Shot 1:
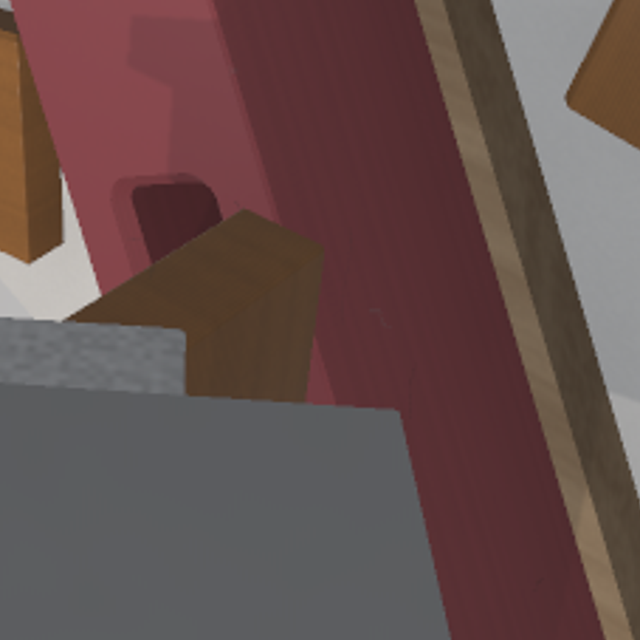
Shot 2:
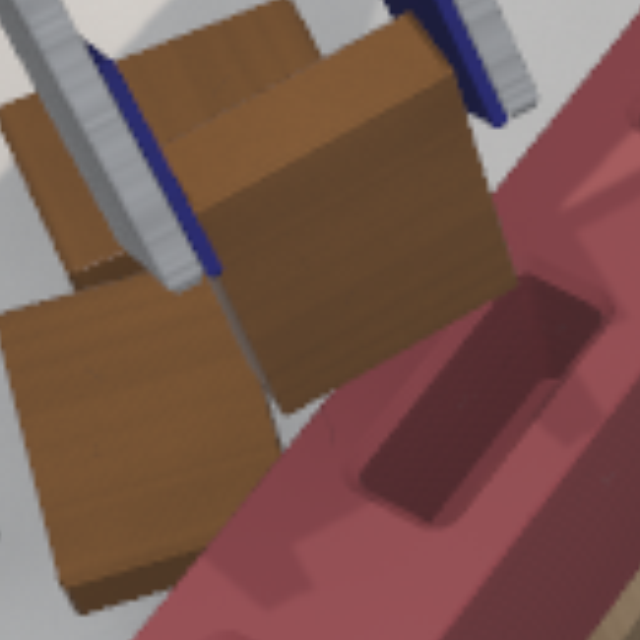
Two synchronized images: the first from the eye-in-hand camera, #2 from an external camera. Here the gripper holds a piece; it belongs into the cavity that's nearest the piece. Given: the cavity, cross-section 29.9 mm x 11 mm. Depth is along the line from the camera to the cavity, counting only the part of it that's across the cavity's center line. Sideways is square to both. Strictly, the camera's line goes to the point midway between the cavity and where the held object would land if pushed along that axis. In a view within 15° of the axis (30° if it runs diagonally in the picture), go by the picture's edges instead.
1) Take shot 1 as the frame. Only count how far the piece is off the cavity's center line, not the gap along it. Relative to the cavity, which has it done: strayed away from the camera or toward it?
toward
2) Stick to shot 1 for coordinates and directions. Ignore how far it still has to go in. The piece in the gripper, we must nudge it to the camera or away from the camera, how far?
Away from the camera, 9.5 mm.
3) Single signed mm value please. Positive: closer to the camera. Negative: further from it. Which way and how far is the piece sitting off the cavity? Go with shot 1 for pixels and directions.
9.5
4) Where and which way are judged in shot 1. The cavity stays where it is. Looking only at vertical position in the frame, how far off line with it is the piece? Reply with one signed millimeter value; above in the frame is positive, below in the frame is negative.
-5.2 mm
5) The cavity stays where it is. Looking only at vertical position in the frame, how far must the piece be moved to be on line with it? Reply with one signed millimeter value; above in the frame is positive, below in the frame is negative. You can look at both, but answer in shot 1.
+5.2 mm
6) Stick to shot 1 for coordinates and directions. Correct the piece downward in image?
No
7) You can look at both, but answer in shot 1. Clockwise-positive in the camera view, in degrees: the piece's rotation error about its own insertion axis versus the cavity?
25°
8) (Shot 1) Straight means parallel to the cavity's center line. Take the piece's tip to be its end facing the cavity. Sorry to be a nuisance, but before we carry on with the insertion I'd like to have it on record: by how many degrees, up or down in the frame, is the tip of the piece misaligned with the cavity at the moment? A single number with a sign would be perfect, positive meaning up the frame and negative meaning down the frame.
-2°
